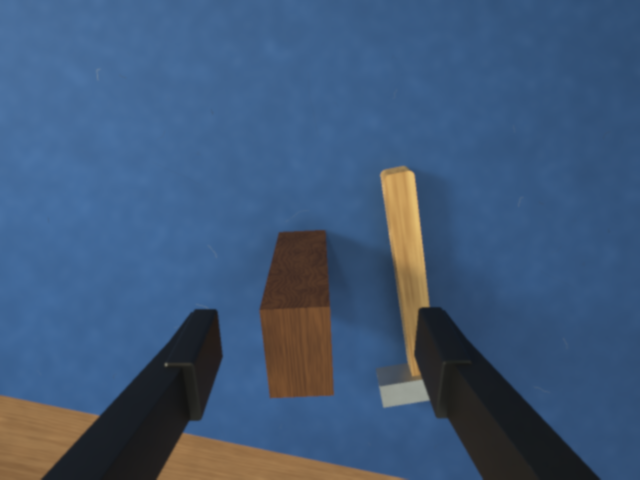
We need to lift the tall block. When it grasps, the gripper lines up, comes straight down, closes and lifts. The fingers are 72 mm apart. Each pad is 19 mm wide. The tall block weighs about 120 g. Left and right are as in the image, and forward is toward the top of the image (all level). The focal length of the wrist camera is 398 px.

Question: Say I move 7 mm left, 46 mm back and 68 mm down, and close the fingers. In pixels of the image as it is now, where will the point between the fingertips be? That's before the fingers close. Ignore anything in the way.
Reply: (306, 330)

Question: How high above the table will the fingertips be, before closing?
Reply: 82 mm

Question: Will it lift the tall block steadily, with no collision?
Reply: Yes
